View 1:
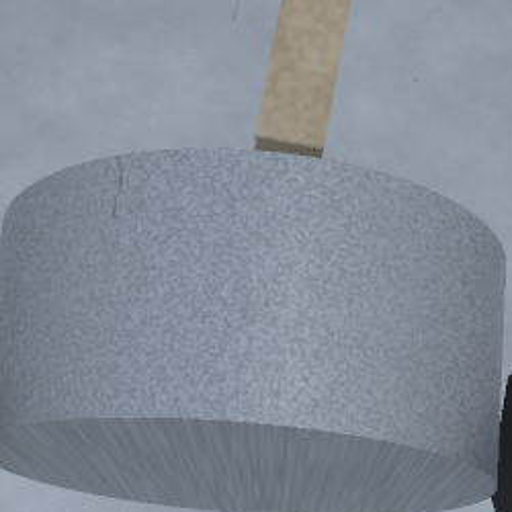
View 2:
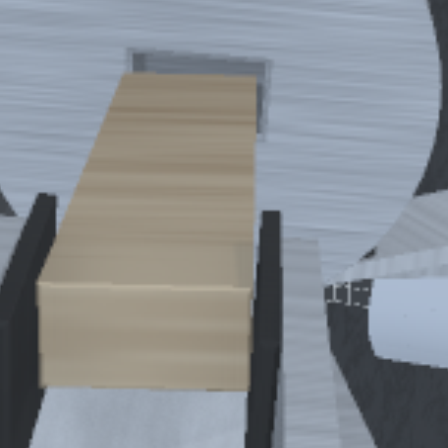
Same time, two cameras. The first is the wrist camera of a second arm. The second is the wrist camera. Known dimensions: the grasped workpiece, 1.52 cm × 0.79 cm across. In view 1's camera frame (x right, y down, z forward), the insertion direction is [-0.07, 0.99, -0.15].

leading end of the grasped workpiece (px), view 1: (285, 170)
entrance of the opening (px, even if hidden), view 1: (256, 268)
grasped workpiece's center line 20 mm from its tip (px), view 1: (314, 17)
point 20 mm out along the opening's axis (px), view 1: (268, 110)
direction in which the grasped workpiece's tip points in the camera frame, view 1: [-0.18, 0.98, -0.13]
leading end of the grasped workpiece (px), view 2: (189, 108)
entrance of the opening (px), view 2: (196, 95)
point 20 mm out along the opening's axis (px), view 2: (184, 151)
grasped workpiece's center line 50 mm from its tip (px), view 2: (165, 234)
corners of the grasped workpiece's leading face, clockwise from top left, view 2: (123, 72), (256, 75), (255, 144), (123, 141)
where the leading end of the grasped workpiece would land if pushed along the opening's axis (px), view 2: (197, 75)
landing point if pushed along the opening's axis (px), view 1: (277, 269)

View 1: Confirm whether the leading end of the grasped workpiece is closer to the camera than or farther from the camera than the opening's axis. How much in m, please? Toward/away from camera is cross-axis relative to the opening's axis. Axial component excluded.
0.0000 m

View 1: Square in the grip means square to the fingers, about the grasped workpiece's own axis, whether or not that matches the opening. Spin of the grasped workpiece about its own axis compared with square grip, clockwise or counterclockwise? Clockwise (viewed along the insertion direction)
counterclockwise

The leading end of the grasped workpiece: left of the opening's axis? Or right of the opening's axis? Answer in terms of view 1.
right

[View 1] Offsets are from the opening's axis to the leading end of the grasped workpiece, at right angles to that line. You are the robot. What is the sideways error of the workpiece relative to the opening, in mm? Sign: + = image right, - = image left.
+2.5 mm

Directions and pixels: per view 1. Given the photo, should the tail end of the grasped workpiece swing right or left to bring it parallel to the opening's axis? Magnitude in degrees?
left, 6.1 degrees

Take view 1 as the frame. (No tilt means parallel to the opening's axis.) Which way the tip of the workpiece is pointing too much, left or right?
It points too much to the left.

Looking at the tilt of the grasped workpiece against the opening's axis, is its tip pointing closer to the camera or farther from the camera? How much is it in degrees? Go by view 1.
farther, 1.5 degrees

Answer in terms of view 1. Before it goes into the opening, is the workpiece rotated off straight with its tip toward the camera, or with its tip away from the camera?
It's rotated with its tip away from the camera.
